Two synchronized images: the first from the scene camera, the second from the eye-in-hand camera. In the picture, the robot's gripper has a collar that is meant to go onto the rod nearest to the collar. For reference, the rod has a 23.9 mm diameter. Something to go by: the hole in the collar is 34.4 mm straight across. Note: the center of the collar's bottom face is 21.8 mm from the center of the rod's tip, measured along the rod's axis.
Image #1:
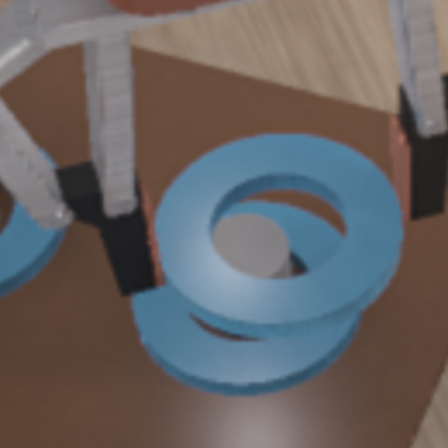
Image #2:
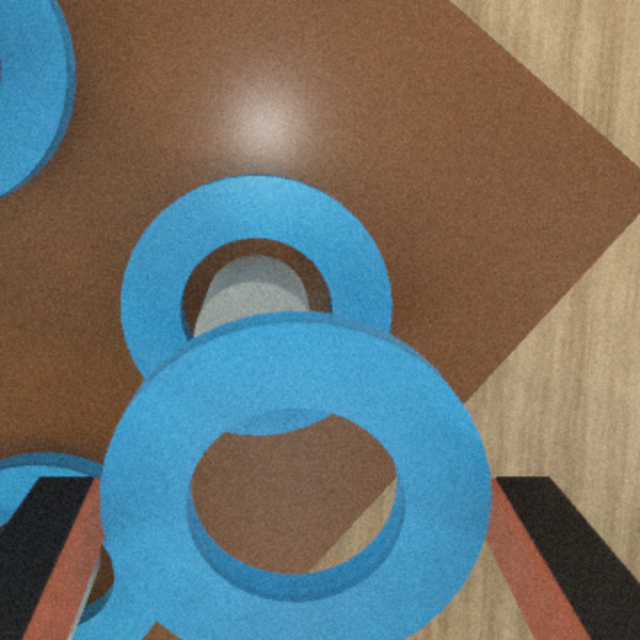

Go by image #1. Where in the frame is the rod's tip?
(242, 249)
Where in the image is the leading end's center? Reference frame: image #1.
(280, 241)
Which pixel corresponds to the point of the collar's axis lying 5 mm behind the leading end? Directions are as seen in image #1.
(279, 228)
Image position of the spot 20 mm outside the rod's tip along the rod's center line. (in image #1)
(236, 201)
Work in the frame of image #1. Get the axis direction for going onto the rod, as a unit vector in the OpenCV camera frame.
[-0.06, 0.62, 0.78]
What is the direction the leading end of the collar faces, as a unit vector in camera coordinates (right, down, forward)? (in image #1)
[-0.05, 0.63, 0.77]
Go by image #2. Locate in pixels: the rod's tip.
(254, 340)
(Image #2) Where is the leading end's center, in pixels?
(293, 485)
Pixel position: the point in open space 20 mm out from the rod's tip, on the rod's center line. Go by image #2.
(252, 384)
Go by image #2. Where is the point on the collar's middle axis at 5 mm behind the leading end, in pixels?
(295, 504)
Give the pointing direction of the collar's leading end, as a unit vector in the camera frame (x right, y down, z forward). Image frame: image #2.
[0.00, -0.22, 0.98]
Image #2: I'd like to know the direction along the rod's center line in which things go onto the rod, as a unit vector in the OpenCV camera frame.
[0.00, -0.23, 0.97]
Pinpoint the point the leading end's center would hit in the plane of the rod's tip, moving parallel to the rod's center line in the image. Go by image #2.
(288, 422)
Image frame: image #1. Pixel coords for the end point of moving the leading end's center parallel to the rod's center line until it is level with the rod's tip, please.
(286, 292)
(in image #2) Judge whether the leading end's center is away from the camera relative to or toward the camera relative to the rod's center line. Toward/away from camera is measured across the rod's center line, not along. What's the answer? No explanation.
Away
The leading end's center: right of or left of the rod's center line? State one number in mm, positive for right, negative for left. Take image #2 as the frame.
6.5
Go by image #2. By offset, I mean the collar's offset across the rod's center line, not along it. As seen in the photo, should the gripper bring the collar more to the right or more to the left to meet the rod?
It should bring it more to the left.
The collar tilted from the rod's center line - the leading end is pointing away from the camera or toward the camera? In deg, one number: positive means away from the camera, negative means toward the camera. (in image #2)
1
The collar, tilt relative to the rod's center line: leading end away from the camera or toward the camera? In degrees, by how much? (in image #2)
Away, 1 degree
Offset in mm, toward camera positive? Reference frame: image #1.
16.1 mm
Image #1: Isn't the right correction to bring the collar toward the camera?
No
